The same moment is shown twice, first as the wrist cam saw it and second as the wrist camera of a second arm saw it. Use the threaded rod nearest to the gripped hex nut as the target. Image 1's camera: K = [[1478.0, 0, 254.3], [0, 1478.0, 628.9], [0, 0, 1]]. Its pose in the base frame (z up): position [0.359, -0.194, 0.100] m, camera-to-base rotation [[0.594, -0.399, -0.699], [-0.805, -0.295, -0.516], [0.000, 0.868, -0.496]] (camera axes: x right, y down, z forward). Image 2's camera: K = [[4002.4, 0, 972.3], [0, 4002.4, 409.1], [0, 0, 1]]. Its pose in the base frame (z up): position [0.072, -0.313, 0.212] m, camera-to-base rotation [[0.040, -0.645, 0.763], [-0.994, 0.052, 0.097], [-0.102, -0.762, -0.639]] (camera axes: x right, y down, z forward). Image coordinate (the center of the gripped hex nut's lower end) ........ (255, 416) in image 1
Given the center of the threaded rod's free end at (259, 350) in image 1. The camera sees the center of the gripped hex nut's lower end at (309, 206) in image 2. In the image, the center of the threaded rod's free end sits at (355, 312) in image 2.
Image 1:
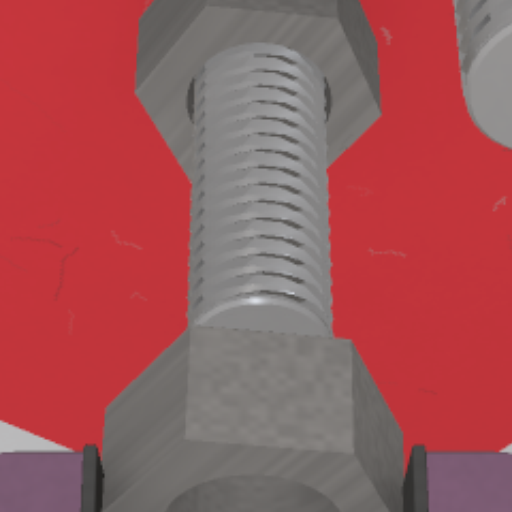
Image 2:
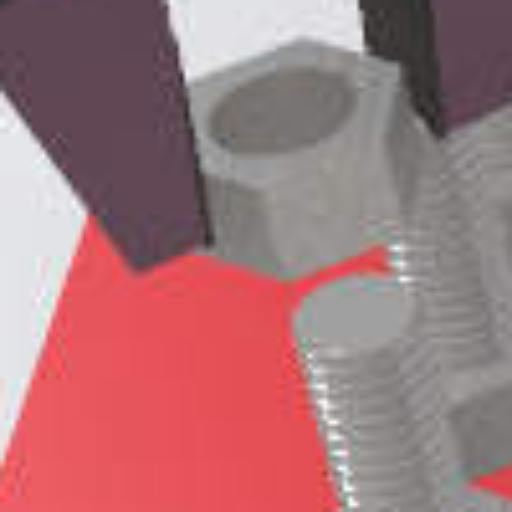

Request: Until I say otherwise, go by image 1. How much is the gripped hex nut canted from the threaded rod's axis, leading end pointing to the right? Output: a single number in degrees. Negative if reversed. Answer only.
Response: 1

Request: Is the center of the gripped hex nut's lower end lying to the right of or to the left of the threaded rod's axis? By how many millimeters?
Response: 0.3 mm left

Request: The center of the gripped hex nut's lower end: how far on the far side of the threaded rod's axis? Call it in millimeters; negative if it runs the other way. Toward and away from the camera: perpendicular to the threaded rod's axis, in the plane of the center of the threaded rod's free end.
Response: -3.2

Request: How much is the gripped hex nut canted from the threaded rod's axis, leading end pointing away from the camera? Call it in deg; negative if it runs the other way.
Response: 1
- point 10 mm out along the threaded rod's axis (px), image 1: (260, 473)
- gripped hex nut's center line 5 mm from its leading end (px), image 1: (254, 481)
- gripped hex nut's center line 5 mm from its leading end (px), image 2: (293, 151)
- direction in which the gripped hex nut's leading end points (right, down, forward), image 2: [0.13, 0.76, 0.63]
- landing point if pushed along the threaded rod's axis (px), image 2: (332, 293)
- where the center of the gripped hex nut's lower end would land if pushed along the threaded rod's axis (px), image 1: (255, 317)

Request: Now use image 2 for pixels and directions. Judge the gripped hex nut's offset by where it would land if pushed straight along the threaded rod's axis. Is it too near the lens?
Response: No

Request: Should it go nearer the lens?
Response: Yes

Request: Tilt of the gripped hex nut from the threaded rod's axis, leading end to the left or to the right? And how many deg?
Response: 1° right
